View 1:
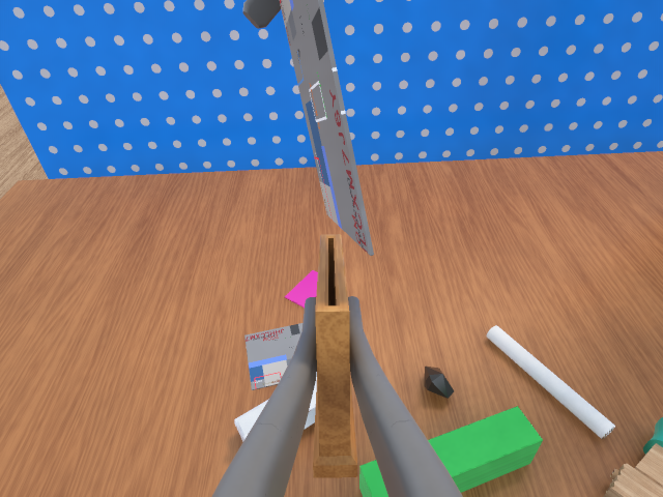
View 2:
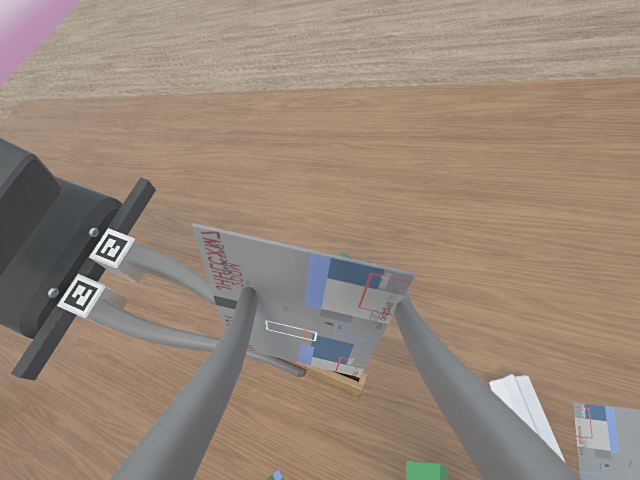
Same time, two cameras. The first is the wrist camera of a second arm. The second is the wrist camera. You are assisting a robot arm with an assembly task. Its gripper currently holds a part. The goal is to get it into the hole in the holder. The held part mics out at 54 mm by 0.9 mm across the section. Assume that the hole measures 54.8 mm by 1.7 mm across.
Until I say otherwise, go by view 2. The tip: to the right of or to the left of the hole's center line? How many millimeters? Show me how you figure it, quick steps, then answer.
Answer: Tip at [293, 360], hole at [298, 354]
Gap along the axis ≈ 8.6 mm
Pushed straight in, it lands at [295, 363]
Its miss has a component of 2.9 px to the left
Scale that way ≈ 2.38 px/mm
Offset = 2.9 / 2.38 = 1.2 mm
Final answer: Left, 1.2 mm

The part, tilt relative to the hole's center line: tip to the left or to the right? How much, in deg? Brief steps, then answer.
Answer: Tip at [293, 360]
50 mm back along its center line: [297, 310]
If it were straight, that would be at [280, 338]
The difference has a component of 15.6 px to the right
At about 3.33 px/mm, that's 15.6 / 3.33 = 4.7 mm
Its rear end leans asin(4.7 / 50) = 5° that way, so its tip points to the left
Final answer: Left, 5°

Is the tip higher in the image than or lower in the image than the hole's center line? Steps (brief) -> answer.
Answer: Tip at [293, 360], hole at [298, 354]
Gap along the axis ≈ 8.6 mm
Pushed straight in, it lands at [295, 363]
Its miss has a component of 9.0 px toward the bottom of the picture
Scale that way ≈ 2.45 px/mm
Offset = 9.0 / 2.45 = 3.7 mm
Final answer: Lower

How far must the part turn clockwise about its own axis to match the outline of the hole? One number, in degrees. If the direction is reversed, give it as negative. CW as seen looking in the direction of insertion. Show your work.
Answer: Across its tip, its midline runs from [232, 345] to [356, 375]
Matched to the hole, that would run from [236, 335] to [353, 386]
So it's rolled about 10° anticlockwise
Final answer: 10

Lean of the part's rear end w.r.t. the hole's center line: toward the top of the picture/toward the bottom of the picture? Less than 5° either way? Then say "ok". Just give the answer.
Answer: Up

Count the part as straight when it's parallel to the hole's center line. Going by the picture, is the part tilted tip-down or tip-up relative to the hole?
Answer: tip-down

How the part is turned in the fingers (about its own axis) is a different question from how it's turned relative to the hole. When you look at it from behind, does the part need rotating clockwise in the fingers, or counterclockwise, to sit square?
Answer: counterclockwise

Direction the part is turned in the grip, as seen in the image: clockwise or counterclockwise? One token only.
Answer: clockwise

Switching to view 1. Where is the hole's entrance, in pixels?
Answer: [331, 262]

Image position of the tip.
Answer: [345, 231]

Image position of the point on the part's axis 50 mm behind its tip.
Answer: [301, 27]

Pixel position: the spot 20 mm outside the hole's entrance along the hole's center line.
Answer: [329, 188]

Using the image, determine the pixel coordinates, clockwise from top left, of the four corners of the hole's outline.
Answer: [328, 236], [333, 236], [336, 303], [328, 303]

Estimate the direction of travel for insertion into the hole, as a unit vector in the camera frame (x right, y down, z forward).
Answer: [0.02, 0.96, 0.27]

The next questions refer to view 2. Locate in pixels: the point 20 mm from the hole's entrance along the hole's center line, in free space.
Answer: [295, 346]

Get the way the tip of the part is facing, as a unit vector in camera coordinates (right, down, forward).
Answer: [-0.08, 0.55, 0.83]

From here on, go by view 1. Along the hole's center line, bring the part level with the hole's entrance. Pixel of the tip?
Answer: [345, 262]

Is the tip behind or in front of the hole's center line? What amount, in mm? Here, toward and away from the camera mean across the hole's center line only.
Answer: Behind, 0.3 mm
